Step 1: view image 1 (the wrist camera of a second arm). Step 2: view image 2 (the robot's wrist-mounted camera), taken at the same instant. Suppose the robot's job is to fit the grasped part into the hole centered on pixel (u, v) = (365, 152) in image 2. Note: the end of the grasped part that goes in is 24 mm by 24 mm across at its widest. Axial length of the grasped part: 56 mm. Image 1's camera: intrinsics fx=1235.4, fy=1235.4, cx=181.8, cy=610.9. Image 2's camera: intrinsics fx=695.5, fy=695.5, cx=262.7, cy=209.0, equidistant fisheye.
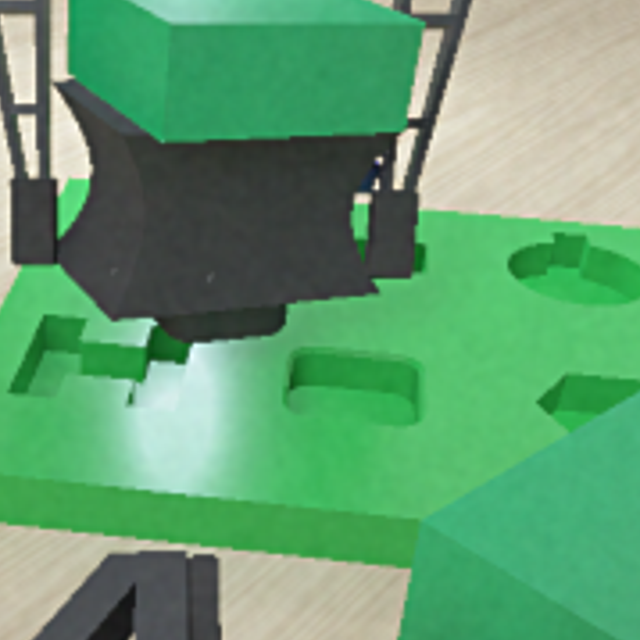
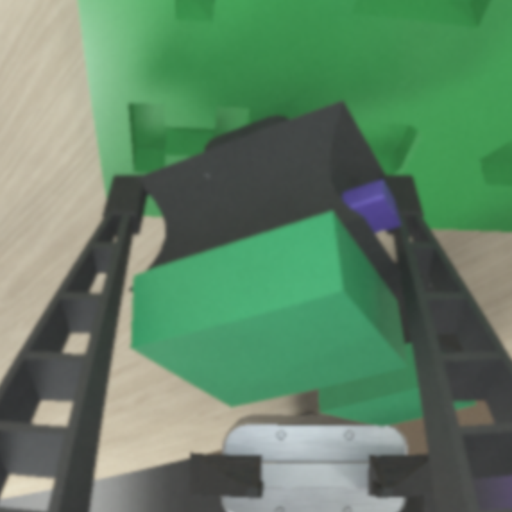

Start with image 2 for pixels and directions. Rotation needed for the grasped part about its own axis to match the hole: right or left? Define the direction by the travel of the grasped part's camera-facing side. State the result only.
Right

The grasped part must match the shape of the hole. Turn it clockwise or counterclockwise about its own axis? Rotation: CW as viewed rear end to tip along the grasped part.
Clockwise

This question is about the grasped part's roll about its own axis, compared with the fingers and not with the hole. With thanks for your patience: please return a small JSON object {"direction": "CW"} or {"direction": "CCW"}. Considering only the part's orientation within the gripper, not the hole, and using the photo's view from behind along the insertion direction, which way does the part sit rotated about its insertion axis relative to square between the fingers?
{"direction": "CCW"}

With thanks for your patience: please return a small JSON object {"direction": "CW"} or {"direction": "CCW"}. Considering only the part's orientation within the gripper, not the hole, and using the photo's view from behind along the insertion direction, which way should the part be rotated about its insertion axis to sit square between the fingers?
{"direction": "CW"}

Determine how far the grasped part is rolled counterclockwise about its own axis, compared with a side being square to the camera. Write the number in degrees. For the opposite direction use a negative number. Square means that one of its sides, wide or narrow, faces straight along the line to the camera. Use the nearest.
23

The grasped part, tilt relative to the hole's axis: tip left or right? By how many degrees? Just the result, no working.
3 degrees left

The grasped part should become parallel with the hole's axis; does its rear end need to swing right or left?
Left

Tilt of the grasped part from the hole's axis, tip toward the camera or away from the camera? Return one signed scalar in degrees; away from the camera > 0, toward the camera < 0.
5

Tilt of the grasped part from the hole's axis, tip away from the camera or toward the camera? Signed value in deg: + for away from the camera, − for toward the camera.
5

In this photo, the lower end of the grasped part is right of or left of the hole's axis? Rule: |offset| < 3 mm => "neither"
Left

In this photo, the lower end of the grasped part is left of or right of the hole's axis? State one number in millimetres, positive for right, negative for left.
-26.9

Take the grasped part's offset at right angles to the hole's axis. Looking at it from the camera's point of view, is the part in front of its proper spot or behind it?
front

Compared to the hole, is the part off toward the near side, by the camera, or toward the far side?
Toward the near side, 13.2 mm.
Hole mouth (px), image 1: (355, 384)
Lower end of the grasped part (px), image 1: (208, 315)
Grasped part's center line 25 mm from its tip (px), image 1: (222, 183)
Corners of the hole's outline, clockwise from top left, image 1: (293, 346), (420, 358), (421, 426), (284, 412)
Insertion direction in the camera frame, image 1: [-0.03, 0.75, 0.66]
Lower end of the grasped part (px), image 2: (262, 153)
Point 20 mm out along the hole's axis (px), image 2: (372, 216)
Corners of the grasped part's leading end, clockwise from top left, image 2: (200, 142), (284, 110), (321, 163), (243, 190)
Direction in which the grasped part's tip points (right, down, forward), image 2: [-0.06, -0.81, 0.58]
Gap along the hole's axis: 7.5 mm
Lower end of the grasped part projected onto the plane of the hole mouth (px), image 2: (262, 129)
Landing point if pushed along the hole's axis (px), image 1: (206, 350)

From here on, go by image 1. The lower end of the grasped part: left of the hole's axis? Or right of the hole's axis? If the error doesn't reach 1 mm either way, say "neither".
Left

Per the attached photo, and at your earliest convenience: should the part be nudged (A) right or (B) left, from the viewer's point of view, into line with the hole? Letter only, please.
A
